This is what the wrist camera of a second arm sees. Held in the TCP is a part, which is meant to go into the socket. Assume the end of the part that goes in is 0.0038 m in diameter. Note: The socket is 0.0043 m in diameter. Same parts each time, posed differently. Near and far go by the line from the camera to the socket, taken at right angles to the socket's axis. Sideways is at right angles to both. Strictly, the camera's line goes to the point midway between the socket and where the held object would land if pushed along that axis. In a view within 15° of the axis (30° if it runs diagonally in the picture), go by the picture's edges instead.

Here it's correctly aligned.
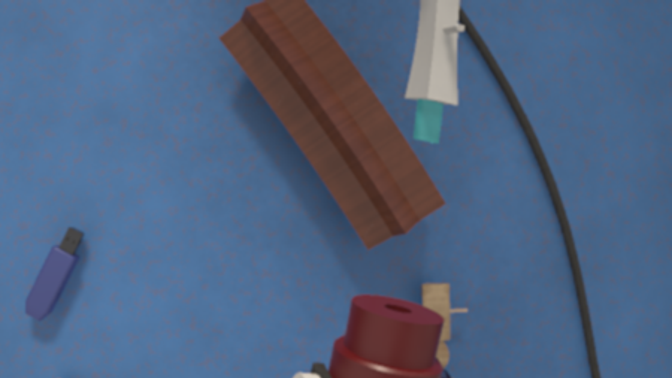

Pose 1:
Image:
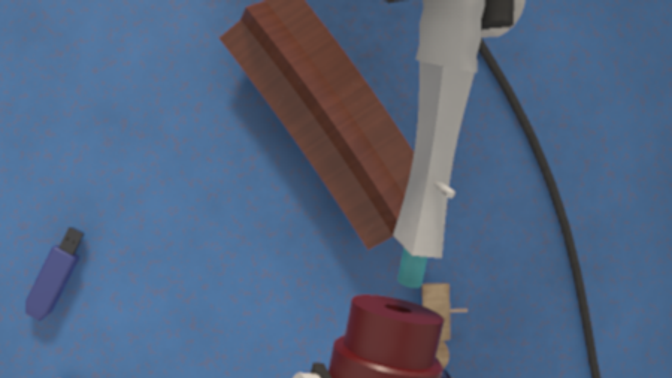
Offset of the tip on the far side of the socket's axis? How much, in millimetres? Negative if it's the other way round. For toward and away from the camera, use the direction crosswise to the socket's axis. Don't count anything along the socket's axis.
1.0
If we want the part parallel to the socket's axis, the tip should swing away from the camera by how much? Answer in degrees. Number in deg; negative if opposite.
-10
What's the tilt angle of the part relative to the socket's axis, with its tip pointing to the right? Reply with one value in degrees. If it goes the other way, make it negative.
-1
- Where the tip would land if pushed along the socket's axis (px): (404, 308)

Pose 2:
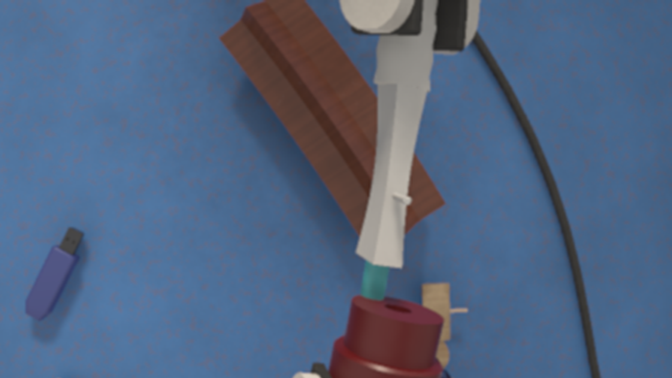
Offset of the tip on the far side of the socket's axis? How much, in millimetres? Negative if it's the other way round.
3.6
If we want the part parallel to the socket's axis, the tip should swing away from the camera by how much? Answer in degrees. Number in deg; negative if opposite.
0
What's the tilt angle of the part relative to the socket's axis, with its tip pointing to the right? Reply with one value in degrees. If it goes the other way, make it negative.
0
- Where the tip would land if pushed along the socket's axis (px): (371, 297)

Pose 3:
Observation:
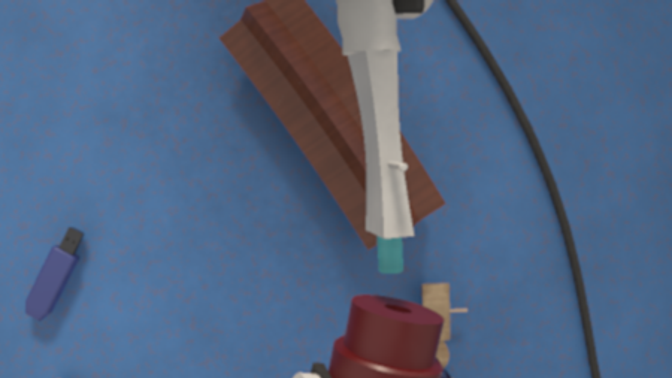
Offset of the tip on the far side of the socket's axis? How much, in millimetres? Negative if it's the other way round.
2.0
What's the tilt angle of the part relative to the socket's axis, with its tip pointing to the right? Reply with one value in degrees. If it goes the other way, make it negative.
12
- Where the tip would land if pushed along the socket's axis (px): (385, 302)

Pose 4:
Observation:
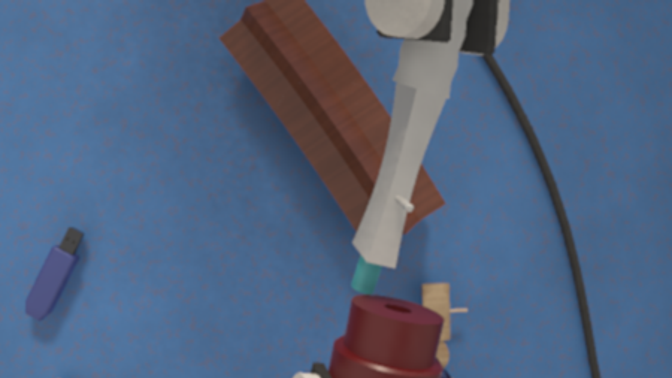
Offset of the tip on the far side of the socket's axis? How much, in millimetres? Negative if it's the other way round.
5.2
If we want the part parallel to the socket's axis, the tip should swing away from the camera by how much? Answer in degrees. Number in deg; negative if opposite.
-7
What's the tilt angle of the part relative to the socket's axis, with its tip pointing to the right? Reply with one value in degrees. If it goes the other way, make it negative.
-8
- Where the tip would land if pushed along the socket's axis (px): (361, 293)

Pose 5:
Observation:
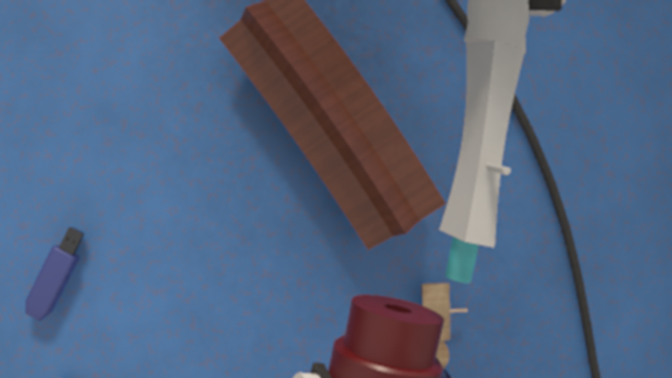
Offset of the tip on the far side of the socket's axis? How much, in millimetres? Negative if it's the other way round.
-5.5
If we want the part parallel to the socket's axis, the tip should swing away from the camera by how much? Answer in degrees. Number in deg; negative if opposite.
0
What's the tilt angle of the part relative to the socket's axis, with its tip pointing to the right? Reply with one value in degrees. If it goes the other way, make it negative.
-1
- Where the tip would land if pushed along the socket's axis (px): (446, 329)
